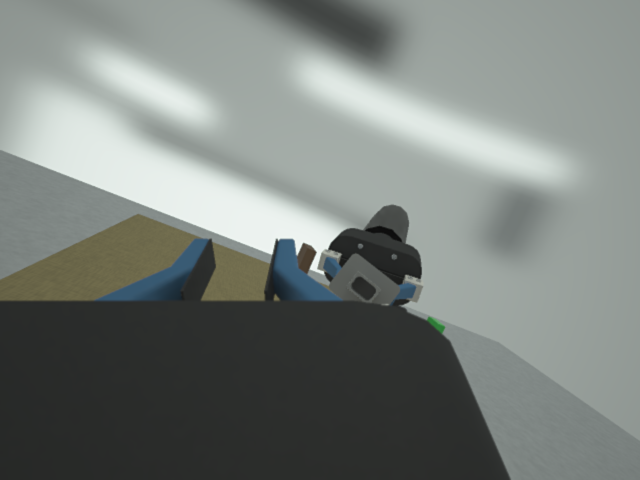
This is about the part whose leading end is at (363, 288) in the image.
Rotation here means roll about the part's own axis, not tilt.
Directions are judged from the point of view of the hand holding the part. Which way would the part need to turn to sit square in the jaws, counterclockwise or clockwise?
Clockwise

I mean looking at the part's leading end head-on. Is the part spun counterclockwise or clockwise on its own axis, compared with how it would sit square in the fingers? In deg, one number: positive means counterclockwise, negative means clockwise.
-20

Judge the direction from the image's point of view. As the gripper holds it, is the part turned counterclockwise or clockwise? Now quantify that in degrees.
Clockwise, 20 deg
